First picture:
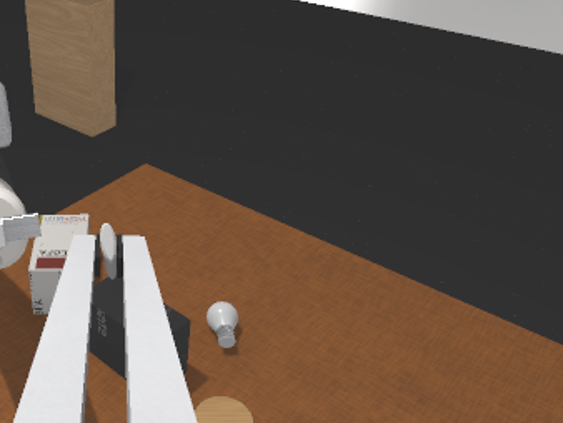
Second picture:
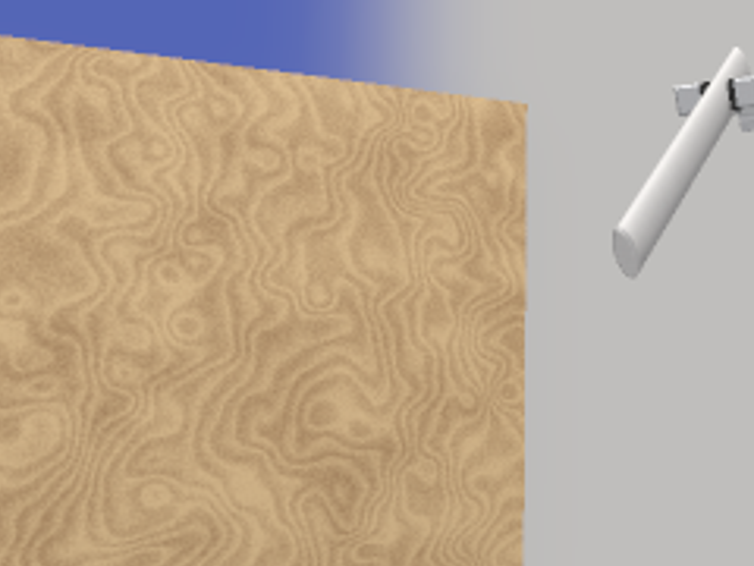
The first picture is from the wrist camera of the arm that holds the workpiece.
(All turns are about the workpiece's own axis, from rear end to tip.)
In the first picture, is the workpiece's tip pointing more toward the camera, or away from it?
Away
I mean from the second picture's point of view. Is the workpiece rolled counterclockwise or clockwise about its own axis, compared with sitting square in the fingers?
Clockwise
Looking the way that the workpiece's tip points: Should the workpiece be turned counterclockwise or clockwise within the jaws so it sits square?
Clockwise
